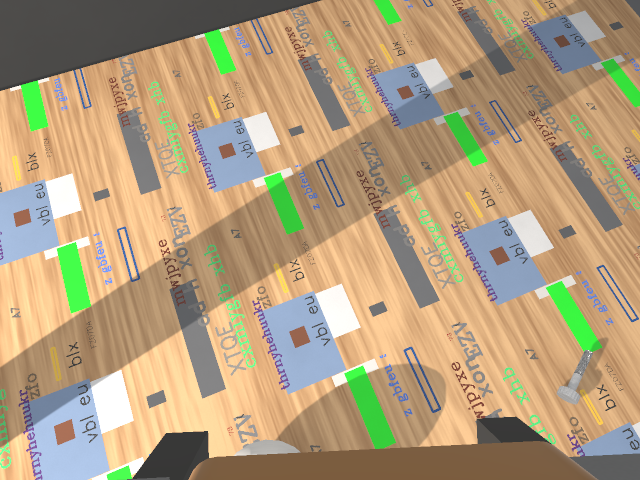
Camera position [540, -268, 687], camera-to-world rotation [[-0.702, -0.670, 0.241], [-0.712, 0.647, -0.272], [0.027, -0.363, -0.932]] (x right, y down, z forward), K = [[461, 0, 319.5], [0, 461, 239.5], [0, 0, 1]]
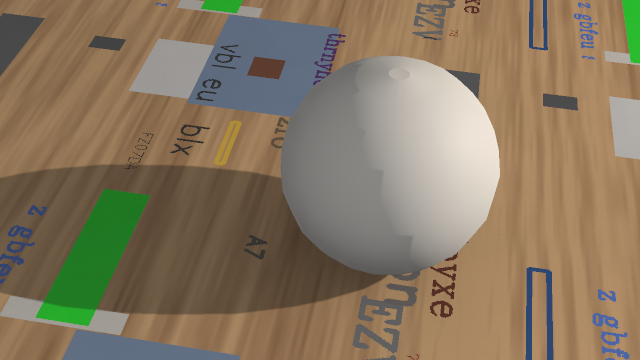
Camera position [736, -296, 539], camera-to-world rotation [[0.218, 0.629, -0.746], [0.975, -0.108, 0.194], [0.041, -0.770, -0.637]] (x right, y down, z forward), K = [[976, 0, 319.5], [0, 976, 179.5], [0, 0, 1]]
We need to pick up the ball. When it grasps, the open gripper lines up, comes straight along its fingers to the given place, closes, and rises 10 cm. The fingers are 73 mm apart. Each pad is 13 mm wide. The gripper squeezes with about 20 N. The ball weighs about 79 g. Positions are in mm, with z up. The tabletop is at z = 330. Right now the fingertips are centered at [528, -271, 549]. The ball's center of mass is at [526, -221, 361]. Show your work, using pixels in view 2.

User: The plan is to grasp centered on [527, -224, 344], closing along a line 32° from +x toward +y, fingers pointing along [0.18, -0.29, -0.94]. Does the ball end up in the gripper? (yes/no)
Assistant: Open fingertips: [291, 157] and [469, 277]
Their height above the table: 14 mm
Way in: clear.
The fingers overlap it by 49 mm from their tips.
Width at the pads: 63 mm
Once gripped, the pads press on it head-on.
Weight: about 79 g
Center of mass: [389, 165]
The pads can hold that.
Answer: yes
